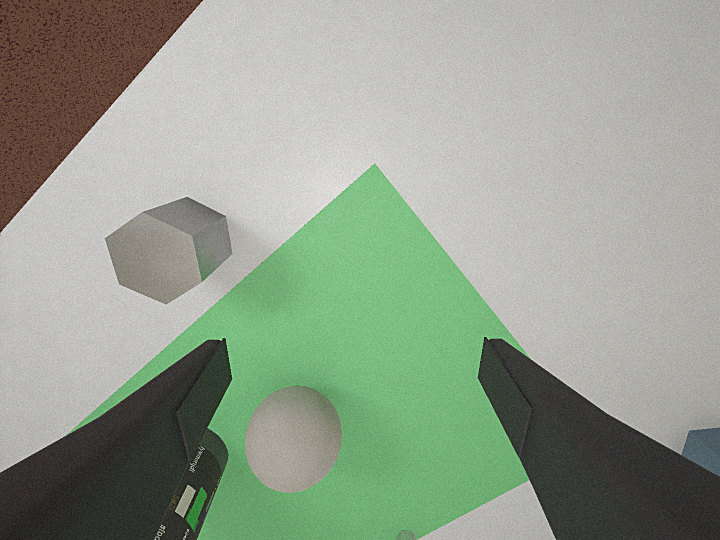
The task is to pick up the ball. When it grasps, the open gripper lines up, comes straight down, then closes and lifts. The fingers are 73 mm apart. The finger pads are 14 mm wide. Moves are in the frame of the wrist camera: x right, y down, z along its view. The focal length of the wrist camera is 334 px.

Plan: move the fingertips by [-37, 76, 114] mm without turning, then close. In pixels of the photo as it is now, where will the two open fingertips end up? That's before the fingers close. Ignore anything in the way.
[241, 431] and [357, 431]

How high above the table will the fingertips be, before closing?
38 mm

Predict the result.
It's held firmly, and lifts cleanly.
